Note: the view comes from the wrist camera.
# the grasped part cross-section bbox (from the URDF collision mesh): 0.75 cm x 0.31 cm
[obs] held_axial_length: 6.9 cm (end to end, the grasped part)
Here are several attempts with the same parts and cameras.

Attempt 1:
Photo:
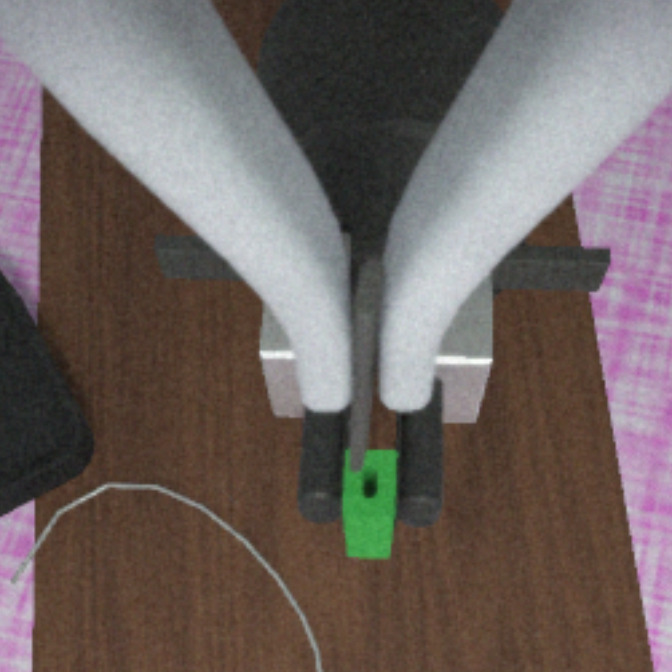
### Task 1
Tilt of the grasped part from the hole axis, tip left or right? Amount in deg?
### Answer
1.9° left

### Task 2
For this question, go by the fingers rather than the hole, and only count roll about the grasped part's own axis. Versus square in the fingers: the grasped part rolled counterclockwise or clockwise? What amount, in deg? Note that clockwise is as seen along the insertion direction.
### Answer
11.7° clockwise

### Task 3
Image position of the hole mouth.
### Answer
[369, 482]

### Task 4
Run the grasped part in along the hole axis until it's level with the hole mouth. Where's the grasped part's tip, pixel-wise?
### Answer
[359, 486]

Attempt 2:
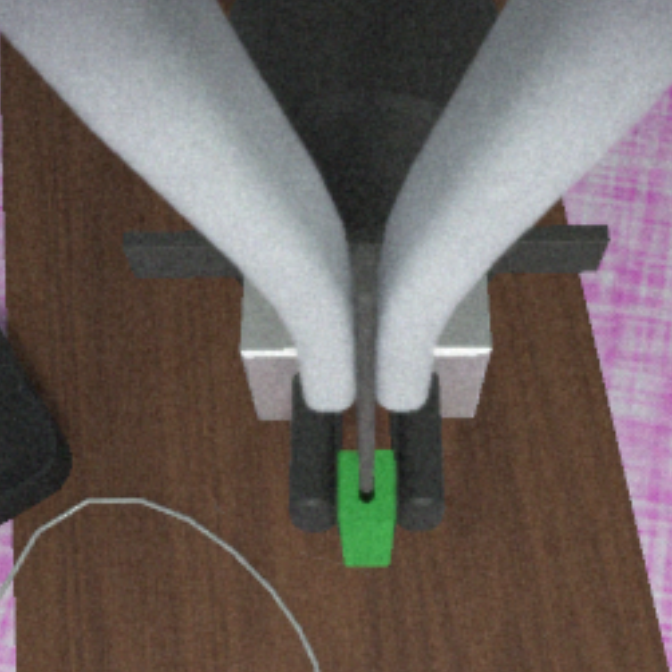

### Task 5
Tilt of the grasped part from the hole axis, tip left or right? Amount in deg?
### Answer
0.0°

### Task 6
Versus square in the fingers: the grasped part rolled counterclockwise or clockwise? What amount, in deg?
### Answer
0.0°

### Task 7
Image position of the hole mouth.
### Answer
[366, 486]

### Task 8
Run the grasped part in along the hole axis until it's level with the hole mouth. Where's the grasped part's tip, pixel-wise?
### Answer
[366, 486]

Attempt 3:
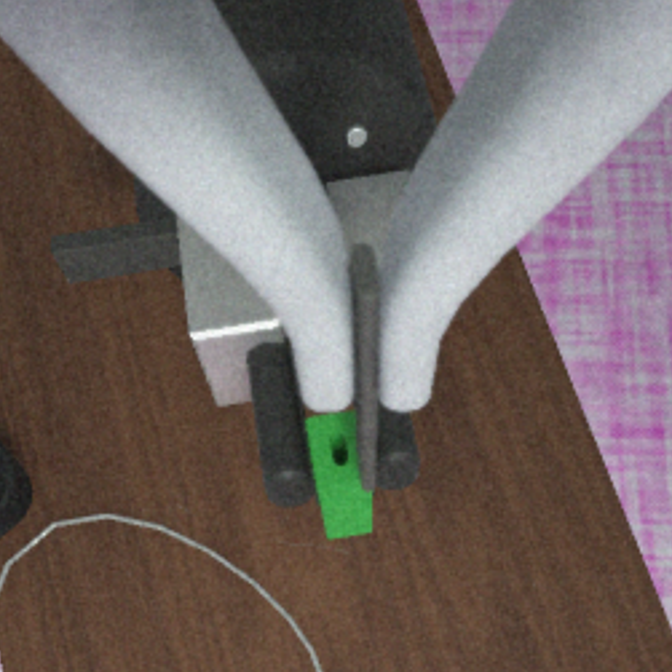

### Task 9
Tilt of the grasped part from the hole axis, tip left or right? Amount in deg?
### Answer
0.0°

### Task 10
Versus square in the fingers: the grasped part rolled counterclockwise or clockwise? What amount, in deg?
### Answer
9.8° counterclockwise

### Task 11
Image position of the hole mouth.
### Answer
[339, 448]

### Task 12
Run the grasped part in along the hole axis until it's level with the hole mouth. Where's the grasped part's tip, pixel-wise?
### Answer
[366, 480]

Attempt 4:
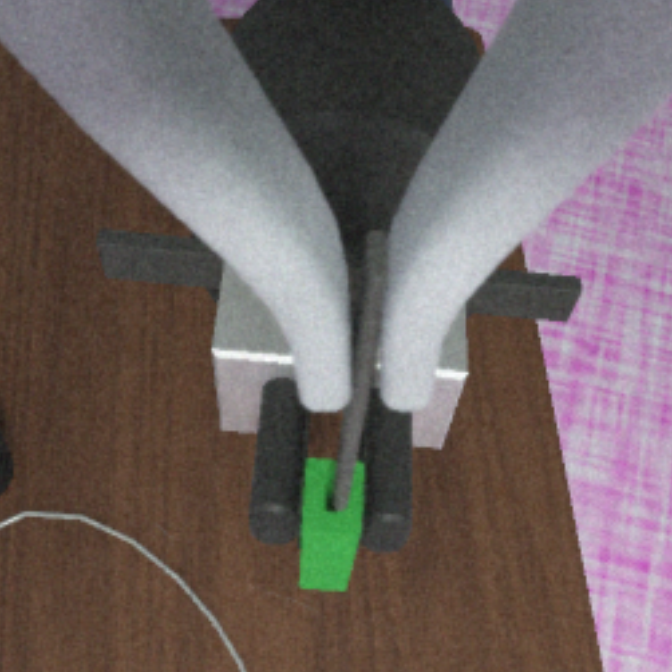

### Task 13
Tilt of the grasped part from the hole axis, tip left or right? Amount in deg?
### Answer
0.0°

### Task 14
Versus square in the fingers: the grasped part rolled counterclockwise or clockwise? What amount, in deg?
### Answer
0.7° counterclockwise

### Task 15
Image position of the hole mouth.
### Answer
[333, 495]

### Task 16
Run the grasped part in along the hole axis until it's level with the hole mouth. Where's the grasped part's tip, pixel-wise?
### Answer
[340, 496]

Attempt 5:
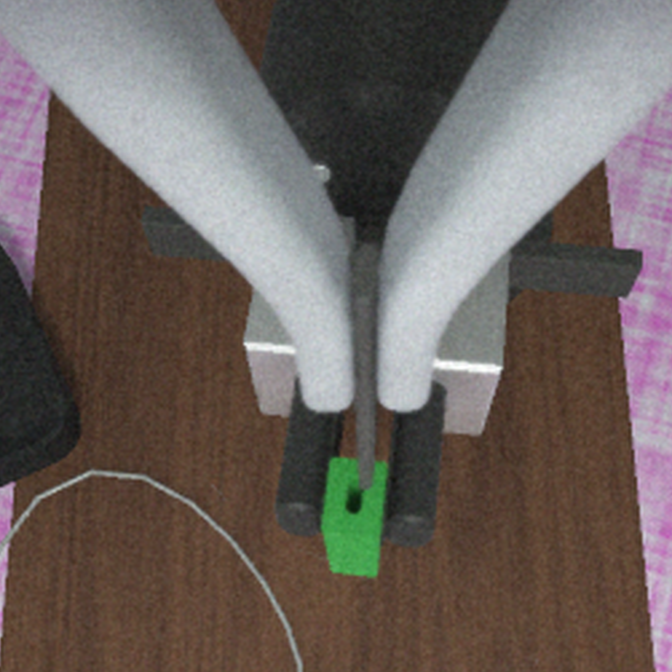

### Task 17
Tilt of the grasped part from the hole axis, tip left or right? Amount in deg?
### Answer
0.0°

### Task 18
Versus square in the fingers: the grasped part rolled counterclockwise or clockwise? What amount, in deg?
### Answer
6.0° clockwise

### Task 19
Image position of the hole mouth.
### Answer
[354, 496]

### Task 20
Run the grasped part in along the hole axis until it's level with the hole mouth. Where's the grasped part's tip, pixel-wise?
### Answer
[366, 476]
